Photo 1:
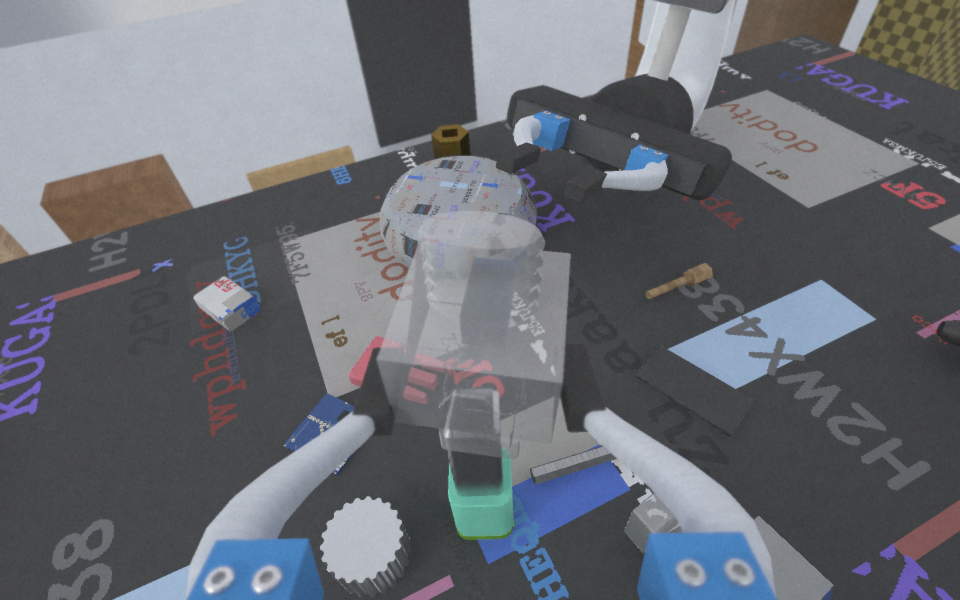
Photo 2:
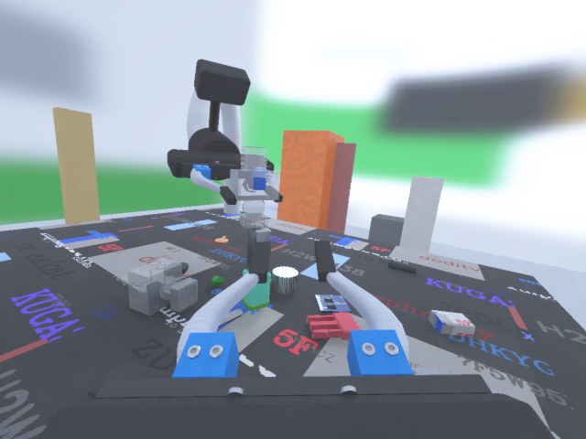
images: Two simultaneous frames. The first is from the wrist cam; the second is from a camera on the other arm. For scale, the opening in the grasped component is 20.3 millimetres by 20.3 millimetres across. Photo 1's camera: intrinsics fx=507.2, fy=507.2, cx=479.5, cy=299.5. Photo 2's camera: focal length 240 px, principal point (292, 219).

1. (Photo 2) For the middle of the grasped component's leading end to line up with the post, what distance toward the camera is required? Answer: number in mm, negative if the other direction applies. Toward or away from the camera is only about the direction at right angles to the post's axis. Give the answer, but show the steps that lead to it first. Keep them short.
Photo 2: leading end at (253, 225), post at (259, 227)
Photo 1: leading end at (484, 419), post at (470, 408)
Let g be the gap along the axis, d the offset away from photo 2's camera, and s the offset to the right in photo 2
s ≈ -7.0 mm
In photo 2 it looks 2.6 mm out along the axis: 0.97 g + 0.25 d = 2.6
In photo 1 it looks -4.3 mm out along the axis: 0.52 g - 0.71 d + 0.47 s = -4.3
Solving: g = 1.9 mm, d = 2.8 mm
Answer: 2.8

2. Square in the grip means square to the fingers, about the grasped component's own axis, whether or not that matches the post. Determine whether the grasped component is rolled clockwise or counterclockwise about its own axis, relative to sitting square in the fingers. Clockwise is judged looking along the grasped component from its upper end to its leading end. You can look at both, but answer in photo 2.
clockwise

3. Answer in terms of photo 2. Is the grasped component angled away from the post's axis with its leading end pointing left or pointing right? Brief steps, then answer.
Leading end at (253, 225)
50 mm back along its center line: (253, 180)
If it were straight, that would be at (256, 180)
The difference has a component of 2.3 px left
At about 0.94 px/mm, that's 2.3 / 0.94 = 2.4 mm
Its upper end leans asin(2.4 / 50) = 3° that way, so its leading end points right
Answer: right

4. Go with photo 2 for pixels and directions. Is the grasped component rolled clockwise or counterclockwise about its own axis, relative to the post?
clockwise

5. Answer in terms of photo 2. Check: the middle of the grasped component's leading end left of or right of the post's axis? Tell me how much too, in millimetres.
left, 7.0 mm

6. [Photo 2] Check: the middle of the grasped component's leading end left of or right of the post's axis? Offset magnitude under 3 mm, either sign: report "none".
left
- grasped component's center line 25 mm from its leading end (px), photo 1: (483, 379)
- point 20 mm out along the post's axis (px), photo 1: (466, 376)
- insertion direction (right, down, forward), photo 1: [0.06, 0.68, 0.73]
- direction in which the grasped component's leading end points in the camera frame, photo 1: [0.02, 0.67, 0.74]
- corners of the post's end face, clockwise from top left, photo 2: (250, 226), (262, 225), (269, 229), (256, 230)
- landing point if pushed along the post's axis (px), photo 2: (253, 226)
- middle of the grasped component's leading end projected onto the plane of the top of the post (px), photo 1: (485, 422)

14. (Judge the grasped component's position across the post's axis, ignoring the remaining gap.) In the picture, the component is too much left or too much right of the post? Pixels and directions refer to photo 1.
Too much right

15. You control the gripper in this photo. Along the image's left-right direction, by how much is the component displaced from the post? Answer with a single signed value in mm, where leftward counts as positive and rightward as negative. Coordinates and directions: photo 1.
-4.4 mm

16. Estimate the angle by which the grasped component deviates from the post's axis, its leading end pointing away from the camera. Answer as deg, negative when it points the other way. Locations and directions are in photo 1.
2

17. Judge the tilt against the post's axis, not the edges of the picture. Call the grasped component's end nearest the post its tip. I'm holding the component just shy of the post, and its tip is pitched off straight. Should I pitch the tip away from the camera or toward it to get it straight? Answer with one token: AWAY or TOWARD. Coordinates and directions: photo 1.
TOWARD
